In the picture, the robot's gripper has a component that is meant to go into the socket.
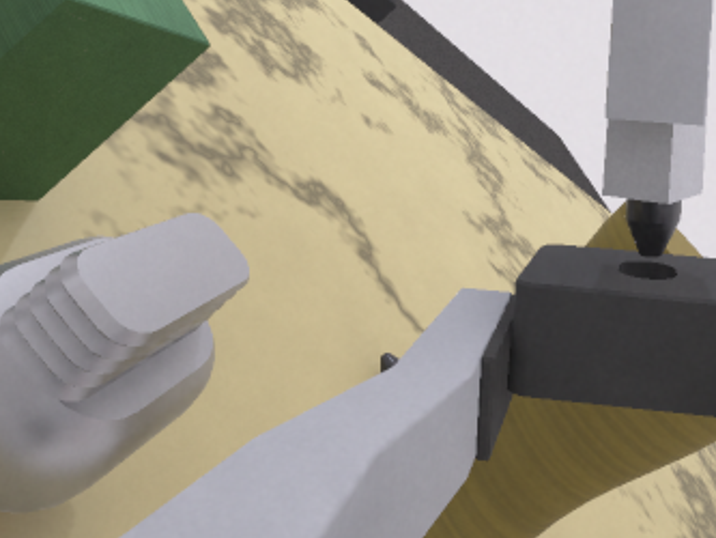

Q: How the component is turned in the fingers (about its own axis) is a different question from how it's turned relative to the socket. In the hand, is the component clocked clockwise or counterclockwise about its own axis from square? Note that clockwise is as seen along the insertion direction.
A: clockwise
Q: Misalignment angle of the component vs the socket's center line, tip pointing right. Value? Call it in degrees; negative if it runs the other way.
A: 0
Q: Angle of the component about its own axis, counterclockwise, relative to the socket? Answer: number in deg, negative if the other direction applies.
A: -21
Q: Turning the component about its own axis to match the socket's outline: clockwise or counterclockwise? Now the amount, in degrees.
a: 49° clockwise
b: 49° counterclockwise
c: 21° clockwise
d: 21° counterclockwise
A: d
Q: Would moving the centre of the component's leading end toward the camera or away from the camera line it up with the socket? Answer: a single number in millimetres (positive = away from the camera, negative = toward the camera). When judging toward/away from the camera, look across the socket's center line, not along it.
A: -1.6
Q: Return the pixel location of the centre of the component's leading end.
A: [650, 254]
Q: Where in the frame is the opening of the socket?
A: [647, 269]
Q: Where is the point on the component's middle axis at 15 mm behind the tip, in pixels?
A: [656, 165]
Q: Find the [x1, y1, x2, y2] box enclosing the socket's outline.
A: [618, 261, 676, 279]
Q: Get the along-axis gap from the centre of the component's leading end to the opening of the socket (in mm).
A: 2.2
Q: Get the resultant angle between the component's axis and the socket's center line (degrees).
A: 0
